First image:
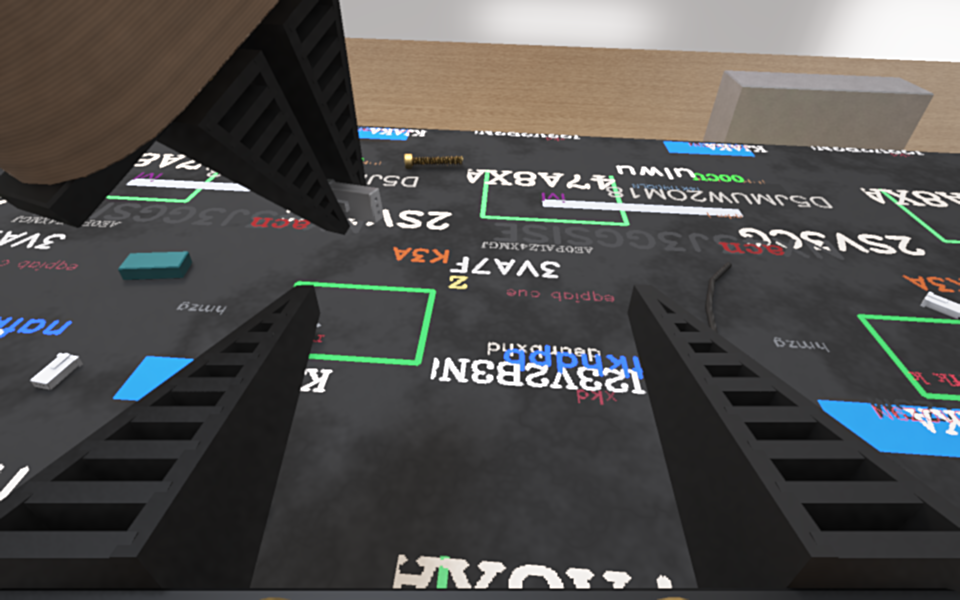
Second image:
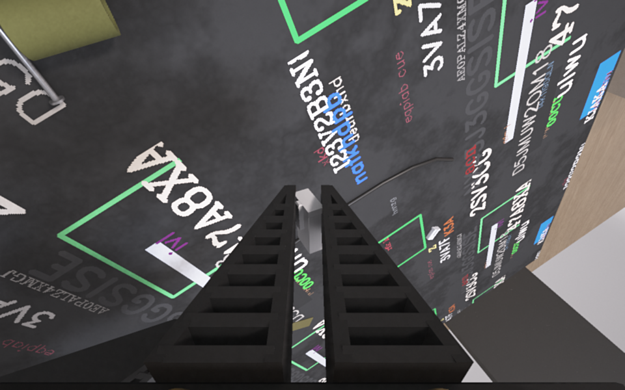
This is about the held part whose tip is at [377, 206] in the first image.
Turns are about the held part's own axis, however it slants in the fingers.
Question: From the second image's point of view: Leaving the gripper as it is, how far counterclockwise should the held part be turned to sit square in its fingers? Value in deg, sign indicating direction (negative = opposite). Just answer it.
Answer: -26
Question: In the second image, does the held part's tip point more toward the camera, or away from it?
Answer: Away
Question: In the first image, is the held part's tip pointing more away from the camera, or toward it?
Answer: Toward
